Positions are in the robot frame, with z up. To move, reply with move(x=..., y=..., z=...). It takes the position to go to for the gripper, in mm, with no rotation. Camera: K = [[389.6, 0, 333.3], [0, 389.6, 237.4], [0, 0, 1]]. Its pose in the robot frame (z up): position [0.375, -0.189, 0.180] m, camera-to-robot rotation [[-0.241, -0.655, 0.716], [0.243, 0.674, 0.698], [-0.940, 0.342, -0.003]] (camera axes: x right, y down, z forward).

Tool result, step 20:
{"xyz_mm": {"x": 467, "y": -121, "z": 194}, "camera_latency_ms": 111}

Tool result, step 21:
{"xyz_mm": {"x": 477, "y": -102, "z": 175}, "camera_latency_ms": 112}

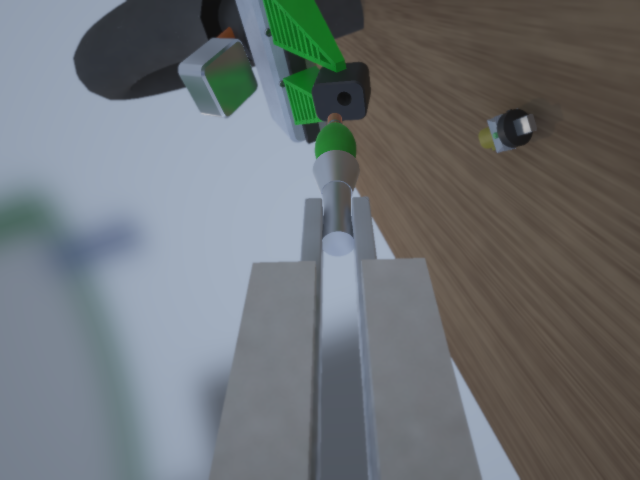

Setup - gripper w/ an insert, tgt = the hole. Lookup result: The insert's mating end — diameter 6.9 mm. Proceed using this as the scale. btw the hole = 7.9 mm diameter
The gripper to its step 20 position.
move(x=467, y=-121, z=194)
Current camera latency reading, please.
112 ms
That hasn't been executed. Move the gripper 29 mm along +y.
move(x=477, y=-73, z=175)
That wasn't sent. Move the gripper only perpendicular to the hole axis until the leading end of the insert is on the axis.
move(x=477, y=-99, z=175)
